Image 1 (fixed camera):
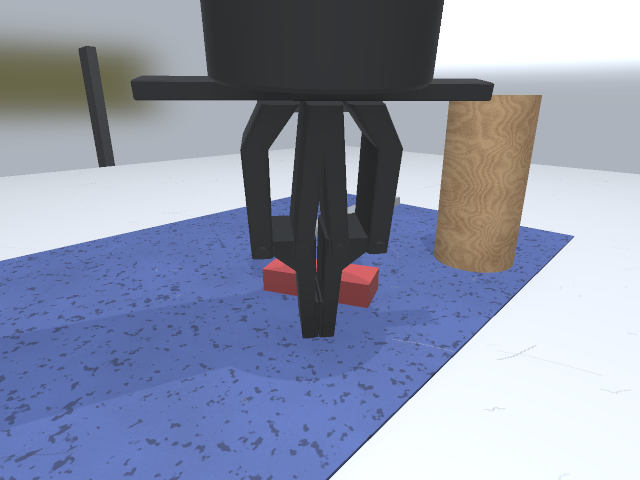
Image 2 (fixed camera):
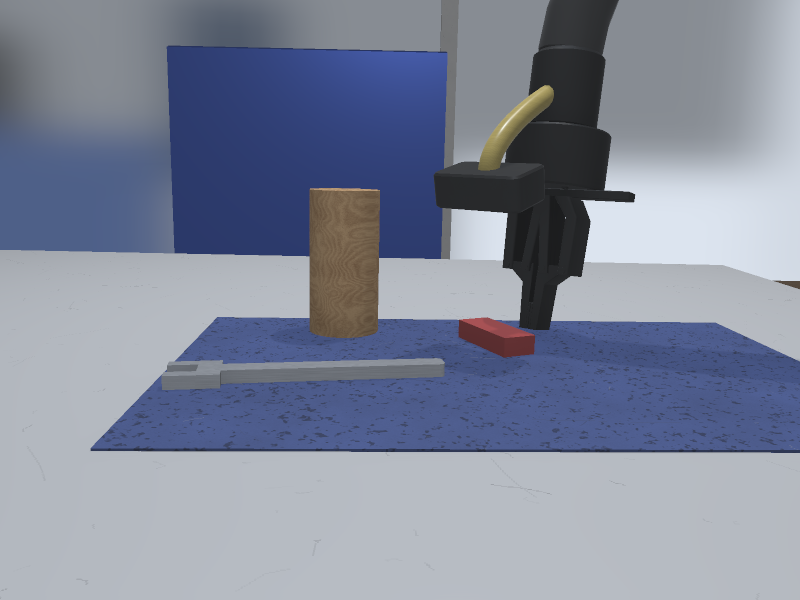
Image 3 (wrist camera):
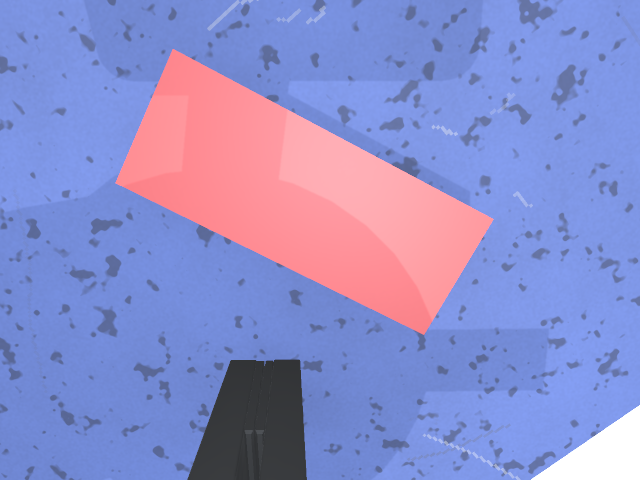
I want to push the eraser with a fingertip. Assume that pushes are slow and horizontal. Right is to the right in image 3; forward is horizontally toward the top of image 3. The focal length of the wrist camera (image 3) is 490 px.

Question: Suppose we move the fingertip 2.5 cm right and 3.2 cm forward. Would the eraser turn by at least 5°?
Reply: Yes.

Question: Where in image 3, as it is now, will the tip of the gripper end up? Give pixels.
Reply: (399, 250)
